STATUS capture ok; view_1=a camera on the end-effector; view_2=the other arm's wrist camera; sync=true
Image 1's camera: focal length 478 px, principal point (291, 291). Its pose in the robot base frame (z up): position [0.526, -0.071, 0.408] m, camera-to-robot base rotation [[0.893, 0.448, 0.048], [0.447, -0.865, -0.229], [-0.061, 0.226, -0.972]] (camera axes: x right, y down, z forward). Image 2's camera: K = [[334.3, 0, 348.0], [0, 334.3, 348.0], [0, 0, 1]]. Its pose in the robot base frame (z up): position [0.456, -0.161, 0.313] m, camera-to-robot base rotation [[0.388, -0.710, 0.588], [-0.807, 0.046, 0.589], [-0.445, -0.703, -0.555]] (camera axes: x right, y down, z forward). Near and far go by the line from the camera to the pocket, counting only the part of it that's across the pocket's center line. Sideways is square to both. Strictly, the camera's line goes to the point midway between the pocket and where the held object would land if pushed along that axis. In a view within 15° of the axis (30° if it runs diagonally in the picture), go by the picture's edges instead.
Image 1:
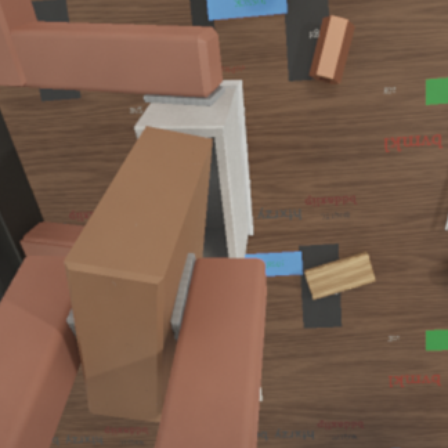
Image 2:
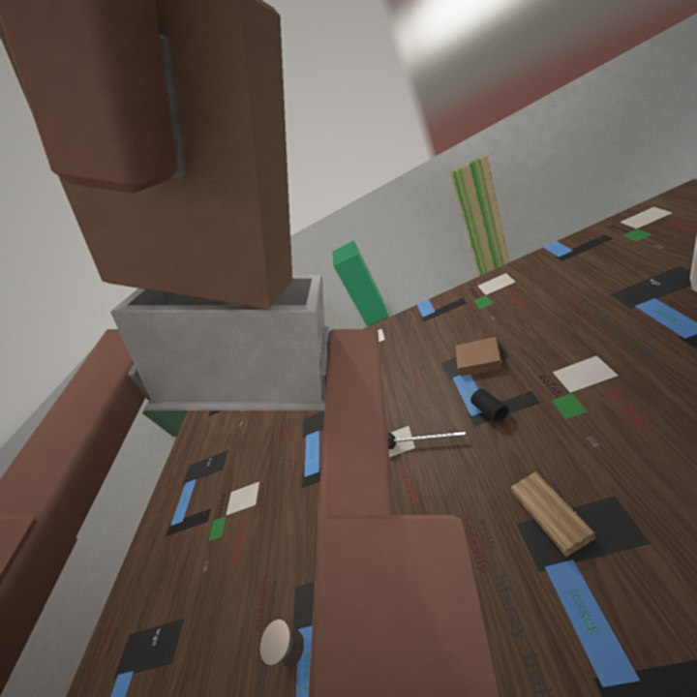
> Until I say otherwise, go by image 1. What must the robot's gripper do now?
Swing the grasped block's back end 4 deg to the near side, pivoting on its leading end. Turn it 12 deg counterclockwise, as seen from its back end. Shift the grasped block 4 mm right and 3 mm to the far side. Then push it straight in.

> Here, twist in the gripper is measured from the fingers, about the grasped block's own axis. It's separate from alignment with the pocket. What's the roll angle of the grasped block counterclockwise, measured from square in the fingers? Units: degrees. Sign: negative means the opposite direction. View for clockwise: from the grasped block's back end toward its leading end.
-11

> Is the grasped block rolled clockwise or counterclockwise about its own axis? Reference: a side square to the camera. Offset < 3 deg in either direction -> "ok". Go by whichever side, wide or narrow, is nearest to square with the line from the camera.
counterclockwise
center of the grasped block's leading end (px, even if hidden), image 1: (177, 207)
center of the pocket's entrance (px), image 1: (193, 215)
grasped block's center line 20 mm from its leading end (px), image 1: (156, 260)
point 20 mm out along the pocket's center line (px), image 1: (178, 264)
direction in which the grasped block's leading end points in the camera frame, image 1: [0.03, -0.68, 0.73]
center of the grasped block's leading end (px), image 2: (201, 283)
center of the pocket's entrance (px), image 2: (226, 290)
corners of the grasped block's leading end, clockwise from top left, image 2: (109, 283), (147, 262), (288, 283), (267, 309)
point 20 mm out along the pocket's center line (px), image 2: (205, 199)
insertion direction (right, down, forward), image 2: [0.00, 0.82, 0.57]
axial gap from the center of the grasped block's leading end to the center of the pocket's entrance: 3 mm
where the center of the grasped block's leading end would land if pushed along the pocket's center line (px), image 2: (205, 295)
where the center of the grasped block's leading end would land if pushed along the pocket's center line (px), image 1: (179, 200)

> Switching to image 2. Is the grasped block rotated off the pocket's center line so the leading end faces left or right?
left

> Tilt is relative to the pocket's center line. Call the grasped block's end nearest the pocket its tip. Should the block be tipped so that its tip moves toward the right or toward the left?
Its tip should move toward the right.
